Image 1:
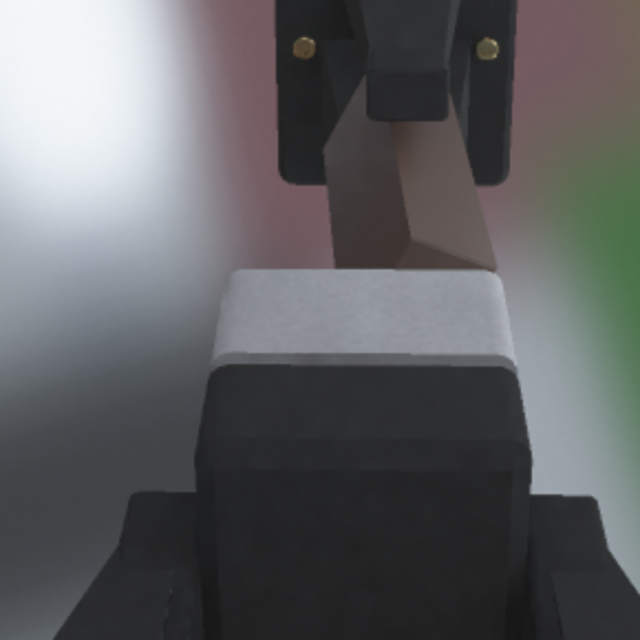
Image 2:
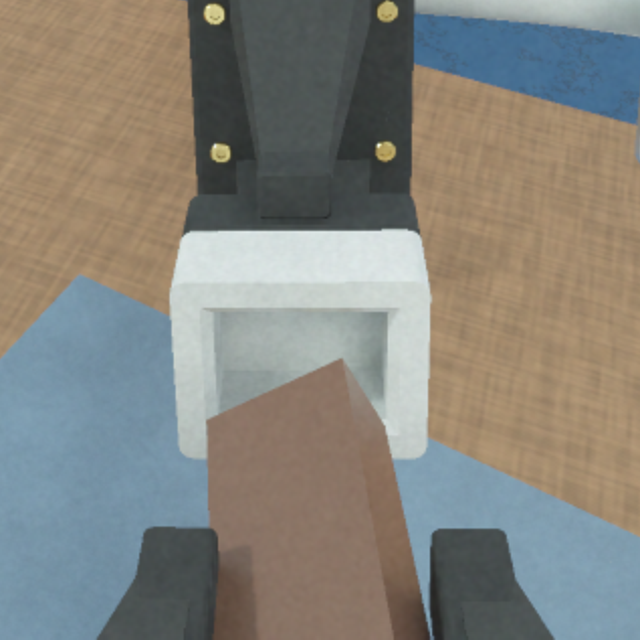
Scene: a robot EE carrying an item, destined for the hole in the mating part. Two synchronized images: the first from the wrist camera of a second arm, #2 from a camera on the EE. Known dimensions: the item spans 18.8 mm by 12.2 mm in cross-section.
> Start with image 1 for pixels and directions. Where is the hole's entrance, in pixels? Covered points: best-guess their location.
[363, 410]

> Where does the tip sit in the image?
[419, 309]

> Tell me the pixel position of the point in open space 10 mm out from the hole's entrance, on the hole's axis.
[363, 356]

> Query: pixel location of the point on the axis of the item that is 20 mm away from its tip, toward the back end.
[402, 217]

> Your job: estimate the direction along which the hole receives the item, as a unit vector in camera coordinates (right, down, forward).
[-0.02, 0.38, -0.93]

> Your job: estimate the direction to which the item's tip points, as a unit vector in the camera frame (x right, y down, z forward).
[0.06, 0.46, -0.89]

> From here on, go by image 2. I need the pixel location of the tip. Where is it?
[296, 420]

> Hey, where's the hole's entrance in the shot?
[300, 373]

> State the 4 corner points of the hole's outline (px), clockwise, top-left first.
[211, 318], [388, 317], [387, 426], [216, 426]

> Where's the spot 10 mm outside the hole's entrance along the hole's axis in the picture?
[300, 416]

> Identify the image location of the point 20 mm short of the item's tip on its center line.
[311, 544]

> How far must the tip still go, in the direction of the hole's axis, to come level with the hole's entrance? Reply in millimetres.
20 mm

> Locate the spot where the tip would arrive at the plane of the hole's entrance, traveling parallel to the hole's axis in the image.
[298, 331]

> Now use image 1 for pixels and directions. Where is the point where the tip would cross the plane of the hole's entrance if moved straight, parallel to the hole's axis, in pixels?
[426, 413]

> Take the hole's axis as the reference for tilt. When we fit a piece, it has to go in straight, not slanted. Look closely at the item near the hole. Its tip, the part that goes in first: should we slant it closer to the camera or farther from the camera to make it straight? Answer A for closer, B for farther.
A

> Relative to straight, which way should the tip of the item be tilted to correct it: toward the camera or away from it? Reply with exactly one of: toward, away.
toward

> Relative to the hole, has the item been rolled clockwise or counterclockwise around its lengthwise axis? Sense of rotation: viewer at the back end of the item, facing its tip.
counterclockwise

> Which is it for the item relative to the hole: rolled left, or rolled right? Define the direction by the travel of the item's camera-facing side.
right

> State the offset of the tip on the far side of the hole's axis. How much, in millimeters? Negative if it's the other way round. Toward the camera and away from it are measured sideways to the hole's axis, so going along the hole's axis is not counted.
1

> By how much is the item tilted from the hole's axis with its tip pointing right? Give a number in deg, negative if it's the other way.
4.3

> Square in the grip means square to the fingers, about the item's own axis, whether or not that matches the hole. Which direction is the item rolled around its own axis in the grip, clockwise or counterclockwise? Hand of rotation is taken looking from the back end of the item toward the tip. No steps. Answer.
counterclockwise

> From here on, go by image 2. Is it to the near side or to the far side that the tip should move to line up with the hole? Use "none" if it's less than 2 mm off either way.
far side

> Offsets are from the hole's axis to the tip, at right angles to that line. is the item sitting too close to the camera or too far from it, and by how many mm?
too close to the camera, 7 mm

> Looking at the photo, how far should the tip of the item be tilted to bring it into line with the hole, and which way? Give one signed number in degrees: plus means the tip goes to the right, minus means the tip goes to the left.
5.5°
